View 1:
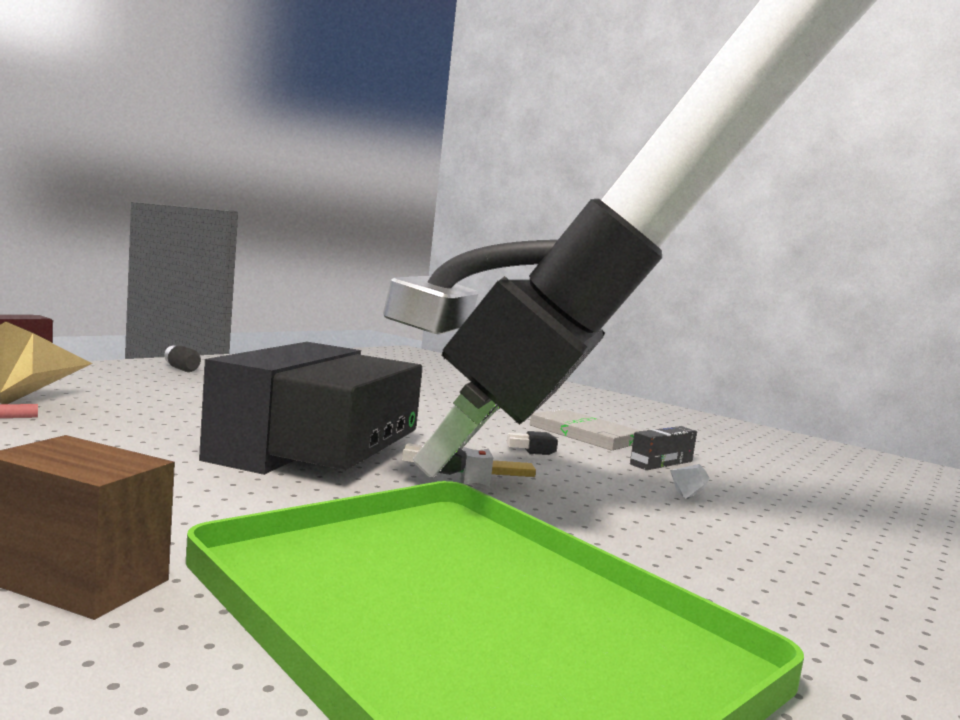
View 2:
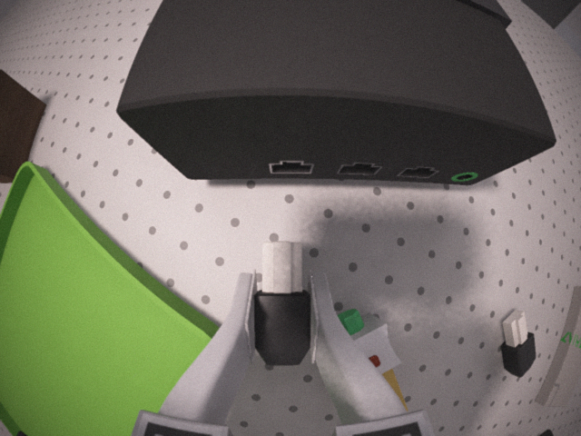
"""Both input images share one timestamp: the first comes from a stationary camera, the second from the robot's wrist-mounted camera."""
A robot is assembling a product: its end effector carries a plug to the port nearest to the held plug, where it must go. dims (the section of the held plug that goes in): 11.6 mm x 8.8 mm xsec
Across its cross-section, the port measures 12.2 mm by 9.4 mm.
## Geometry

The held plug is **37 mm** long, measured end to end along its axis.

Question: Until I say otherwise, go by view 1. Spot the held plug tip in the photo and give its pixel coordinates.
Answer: x=405, y=452
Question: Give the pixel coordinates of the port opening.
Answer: x=374, y=439
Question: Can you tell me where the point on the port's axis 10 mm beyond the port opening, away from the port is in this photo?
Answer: x=389, y=442
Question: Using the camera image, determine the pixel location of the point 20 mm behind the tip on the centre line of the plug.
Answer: x=436, y=457
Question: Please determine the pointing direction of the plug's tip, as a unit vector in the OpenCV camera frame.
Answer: [-0.96, -0.11, 0.26]
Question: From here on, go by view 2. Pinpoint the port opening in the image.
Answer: x=291, y=168
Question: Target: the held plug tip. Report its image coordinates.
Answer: x=282, y=243
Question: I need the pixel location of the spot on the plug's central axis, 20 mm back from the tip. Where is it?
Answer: x=282, y=307
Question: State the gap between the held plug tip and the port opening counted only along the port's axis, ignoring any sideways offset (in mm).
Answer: 22.8
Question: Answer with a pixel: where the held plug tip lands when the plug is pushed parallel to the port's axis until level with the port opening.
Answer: x=282, y=172
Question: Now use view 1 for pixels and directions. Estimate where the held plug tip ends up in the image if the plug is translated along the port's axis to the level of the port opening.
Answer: x=371, y=446
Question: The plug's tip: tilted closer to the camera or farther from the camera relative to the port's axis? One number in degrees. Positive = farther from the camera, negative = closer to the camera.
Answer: 1
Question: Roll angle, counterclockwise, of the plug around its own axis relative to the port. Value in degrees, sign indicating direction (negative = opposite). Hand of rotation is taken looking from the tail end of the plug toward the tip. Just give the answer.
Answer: 0
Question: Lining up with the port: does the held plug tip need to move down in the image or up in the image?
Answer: up
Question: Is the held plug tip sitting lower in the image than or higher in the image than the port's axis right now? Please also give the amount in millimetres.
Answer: 4.5 mm lower
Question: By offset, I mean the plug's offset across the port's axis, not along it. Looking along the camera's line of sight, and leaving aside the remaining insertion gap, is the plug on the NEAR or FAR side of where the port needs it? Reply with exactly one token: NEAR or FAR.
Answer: NEAR
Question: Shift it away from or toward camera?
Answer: Away
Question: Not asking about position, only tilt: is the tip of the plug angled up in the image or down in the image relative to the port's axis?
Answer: down
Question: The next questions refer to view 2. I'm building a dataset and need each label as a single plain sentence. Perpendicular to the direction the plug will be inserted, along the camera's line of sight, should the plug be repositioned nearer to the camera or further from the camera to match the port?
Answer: It should be repositioned nearer to the camera.
